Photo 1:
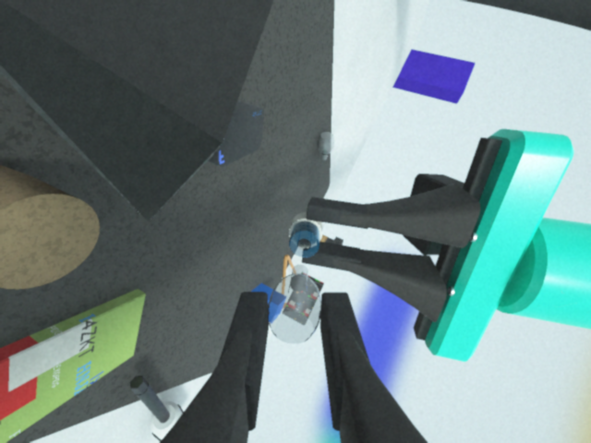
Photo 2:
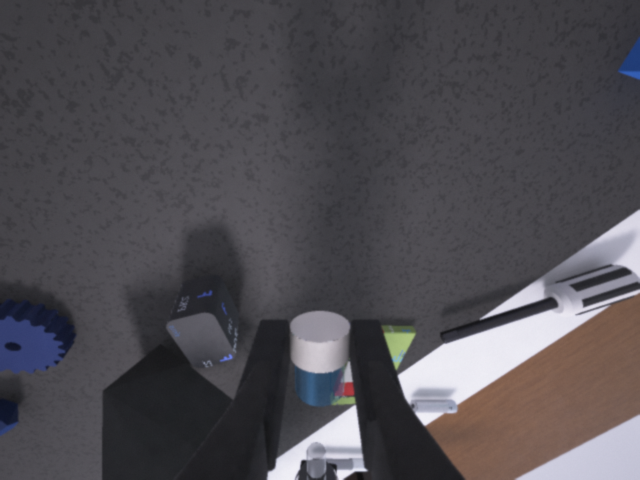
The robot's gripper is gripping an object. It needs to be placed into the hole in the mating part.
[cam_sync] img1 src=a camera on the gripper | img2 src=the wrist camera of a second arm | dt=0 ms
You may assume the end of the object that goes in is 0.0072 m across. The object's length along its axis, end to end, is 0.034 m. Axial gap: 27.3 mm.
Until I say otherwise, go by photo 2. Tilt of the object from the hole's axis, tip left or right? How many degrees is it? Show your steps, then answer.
Tip at (316, 450)
10 mm back along its center line: (316, 471)
If it were straight, that would be at (316, 471)
The difference has a component of 0.1 px right
At about 2.62 px/mm, that's 0.1 / 2.62 = 0.0 mm
Its tail end leans asin(0.0 / 10) = 0° that way
Answer: 0°
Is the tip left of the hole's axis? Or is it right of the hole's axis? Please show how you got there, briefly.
Tip at (316, 450), hole at (319, 388)
Gap along the axis ≈ 27.3 mm
Pushed straight in, it lands at (315, 387)
Its miss has a component of 3.9 px left
Scale that way ≈ 2.85 px/mm
Offset = 3.9 / 2.85 = 1.4 mm
Answer: Left
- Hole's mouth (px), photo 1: (304, 244)
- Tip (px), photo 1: (300, 270)
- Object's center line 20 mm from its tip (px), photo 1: (295, 300)
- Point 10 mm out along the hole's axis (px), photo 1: (302, 253)
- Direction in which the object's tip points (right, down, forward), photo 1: [0.10, -0.40, 0.91]
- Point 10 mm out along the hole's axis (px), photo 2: (319, 411)
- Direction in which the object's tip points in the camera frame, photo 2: [0.00, -0.97, -0.23]
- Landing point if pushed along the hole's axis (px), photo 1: (304, 242)
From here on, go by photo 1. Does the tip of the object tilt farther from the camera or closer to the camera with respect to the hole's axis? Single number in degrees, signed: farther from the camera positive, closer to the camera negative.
0
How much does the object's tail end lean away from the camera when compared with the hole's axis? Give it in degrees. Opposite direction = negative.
0
